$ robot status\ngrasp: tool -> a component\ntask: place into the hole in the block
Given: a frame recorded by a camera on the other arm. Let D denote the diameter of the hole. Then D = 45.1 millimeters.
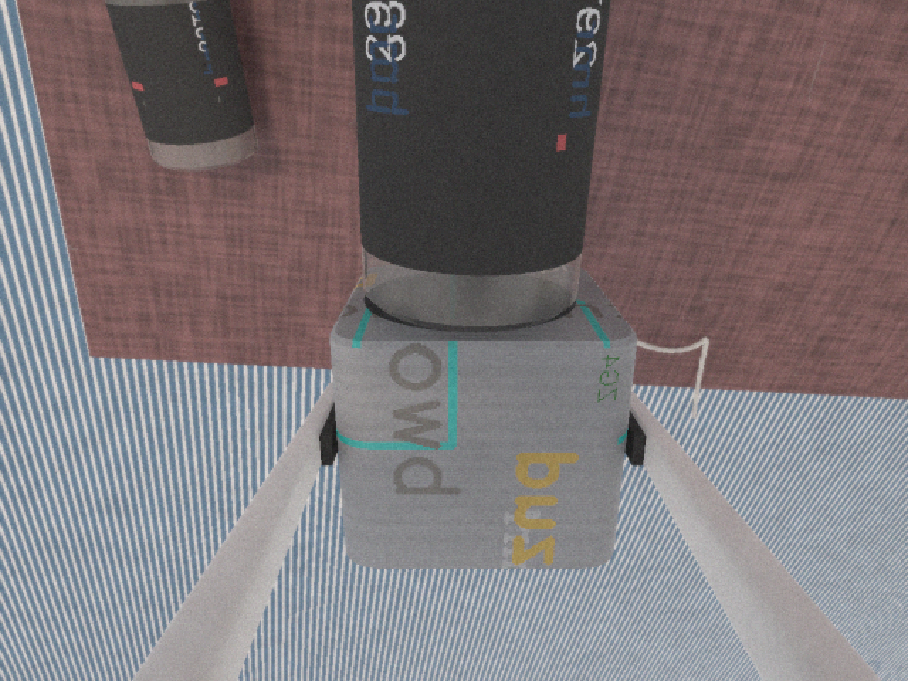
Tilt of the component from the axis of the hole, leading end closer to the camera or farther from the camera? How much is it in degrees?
Farther, 4 degrees

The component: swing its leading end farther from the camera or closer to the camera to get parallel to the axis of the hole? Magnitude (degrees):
Closer, 4 degrees

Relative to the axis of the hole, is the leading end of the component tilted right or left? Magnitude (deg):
Left, 1 degree

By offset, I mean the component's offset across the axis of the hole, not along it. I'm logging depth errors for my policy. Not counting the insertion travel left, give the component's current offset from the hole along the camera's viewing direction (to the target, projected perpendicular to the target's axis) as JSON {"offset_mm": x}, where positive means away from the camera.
{"offset_mm": -3.4}

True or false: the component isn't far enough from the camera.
True

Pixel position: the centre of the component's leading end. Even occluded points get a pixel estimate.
[469, 293]

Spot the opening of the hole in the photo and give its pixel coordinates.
[469, 296]

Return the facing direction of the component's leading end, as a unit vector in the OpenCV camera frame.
[-0.02, 0.91, 0.42]

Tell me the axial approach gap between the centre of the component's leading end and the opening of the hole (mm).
1.6 mm

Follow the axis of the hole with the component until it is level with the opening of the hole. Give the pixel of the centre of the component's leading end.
[469, 301]

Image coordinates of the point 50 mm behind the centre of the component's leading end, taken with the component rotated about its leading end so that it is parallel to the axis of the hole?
[472, 27]
